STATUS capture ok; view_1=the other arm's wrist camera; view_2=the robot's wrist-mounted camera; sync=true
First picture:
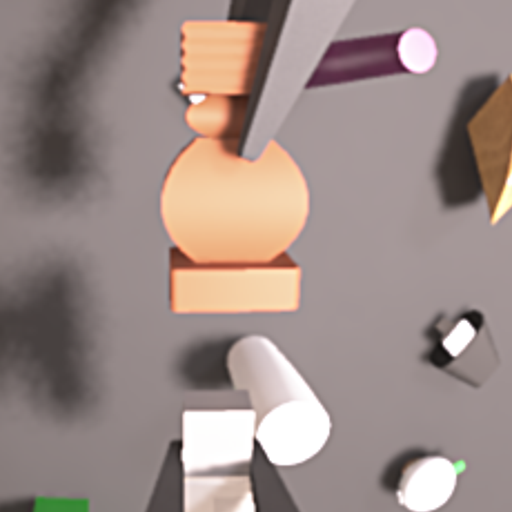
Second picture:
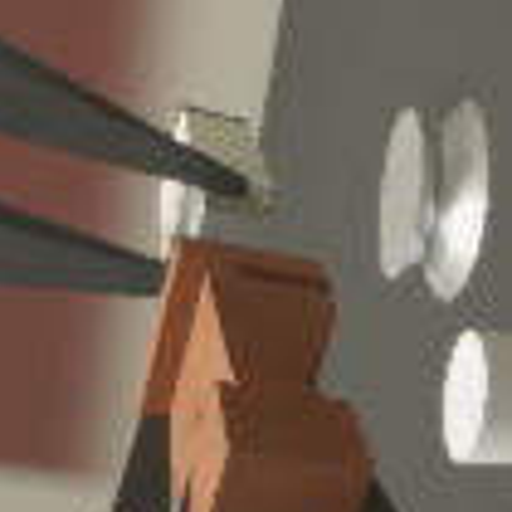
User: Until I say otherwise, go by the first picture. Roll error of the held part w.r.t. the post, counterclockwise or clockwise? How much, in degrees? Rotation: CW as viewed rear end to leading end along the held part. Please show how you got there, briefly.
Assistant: Across its leading end, its midline runs from (169, 296) to (287, 294)
Matched to the post, that would run from (169, 295) to (288, 294)
So it's rolled about 2° counterclockwise
Answer: Counterclockwise, 2 degrees
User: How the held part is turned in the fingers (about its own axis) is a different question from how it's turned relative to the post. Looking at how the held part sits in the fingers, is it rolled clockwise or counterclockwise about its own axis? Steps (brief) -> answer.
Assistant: Across its leading end, its midline runs from (169, 296) to (287, 294)
Square in the fingers, that would run from (171, 300) to (282, 289)
So it's rolled about 14° clockwise
Answer: Clockwise
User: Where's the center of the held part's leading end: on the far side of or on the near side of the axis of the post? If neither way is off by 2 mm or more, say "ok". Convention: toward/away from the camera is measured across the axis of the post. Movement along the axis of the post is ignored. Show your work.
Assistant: The first picture: leading end at (229, 295), post at (217, 401)
The second picture: leading end at (228, 333), post at (224, 262)
Let g be the gap along the axis, d the offset away from the first picture's camera, and s the offset to the right in the first picture
s ≈ 2.0 mm
In the first picture it looks 24.8 mm out along the axis: 0.86 g + 0.5 d = 24.8
In the second picture it looks -1.2 mm across the axis (right is positive): 0.86 d - 0.5 s = -1.2
Solving: g = 29.0 mm, d = -0.2 mm
Answer: ok
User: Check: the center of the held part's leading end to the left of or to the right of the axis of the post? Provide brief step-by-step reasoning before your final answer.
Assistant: Leading end at (229, 295), post at (217, 401)
Gap along the axis ≈ 28.8 mm
Pushed straight on, it lands at (225, 401)
Its miss has a component of 8.0 px right
Scale that way ≈ 3.94 px/mm
Offset = 8.0 / 3.94 = 2.0 mm
Answer: Right
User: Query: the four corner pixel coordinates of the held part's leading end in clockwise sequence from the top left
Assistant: (169, 282), (278, 280), (298, 309), (170, 312)
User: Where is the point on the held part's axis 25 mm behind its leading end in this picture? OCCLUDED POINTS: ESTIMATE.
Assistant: (231, 189)
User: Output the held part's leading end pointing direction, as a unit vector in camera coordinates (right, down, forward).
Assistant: [0.00, 0.98, 0.18]
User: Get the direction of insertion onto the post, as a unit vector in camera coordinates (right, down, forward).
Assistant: [0.00, 0.98, 0.20]
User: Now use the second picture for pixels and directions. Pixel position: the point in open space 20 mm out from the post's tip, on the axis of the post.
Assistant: (231, 302)
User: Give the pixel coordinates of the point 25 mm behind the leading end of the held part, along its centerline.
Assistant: (243, 402)
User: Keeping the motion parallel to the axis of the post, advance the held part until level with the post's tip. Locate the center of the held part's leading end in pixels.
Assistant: (218, 272)
